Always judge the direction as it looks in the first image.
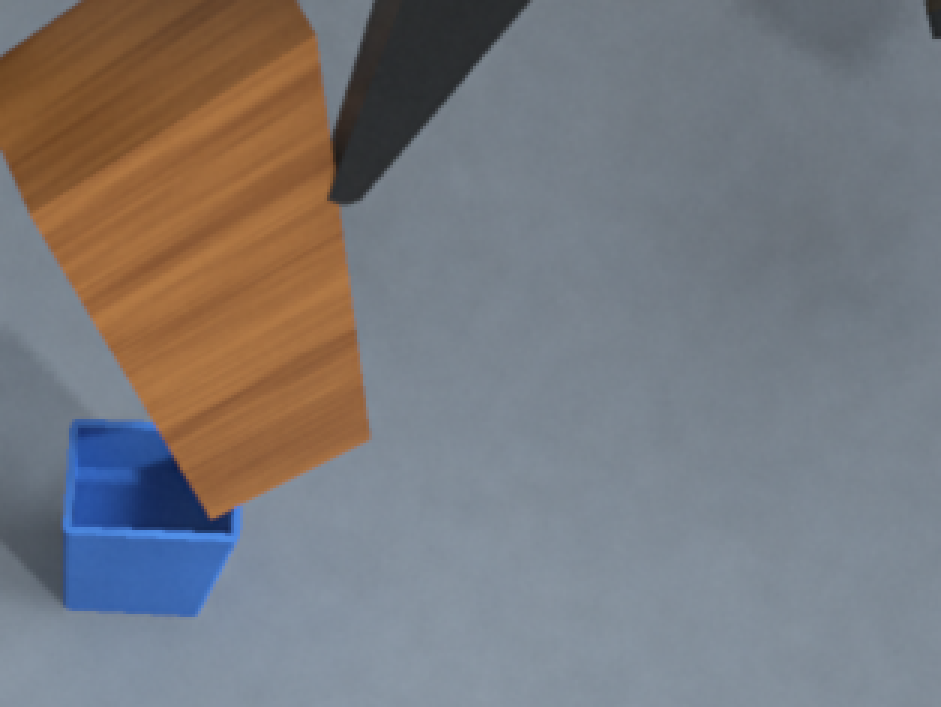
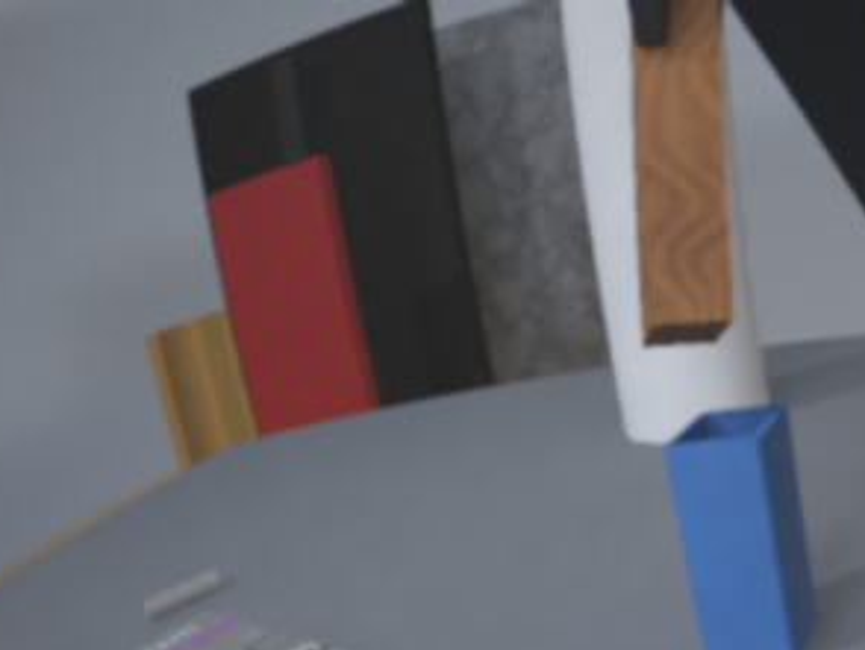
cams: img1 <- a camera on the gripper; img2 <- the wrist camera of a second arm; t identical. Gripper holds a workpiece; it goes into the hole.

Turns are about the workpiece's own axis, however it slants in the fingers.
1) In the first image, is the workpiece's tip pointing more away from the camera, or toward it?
Away

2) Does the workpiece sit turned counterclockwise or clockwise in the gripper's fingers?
Counterclockwise

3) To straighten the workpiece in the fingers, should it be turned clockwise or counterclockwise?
Clockwise
